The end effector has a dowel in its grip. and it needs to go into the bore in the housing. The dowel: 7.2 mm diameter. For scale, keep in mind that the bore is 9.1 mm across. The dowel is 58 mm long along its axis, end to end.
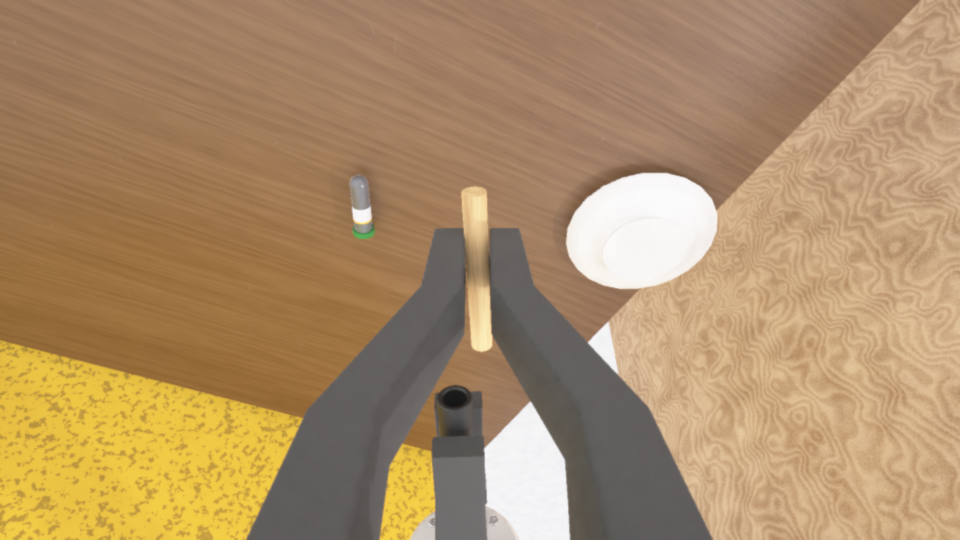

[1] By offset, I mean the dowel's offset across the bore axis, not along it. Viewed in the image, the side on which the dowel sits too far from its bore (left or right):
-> Right
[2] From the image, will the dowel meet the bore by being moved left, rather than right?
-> Yes
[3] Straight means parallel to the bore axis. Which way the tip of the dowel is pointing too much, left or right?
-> It points too much to the right.
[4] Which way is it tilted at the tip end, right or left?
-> right
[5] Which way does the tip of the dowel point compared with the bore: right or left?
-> Right
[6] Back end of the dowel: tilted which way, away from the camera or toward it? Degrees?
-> Toward the camera, 2°
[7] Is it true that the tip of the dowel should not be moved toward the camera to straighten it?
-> No
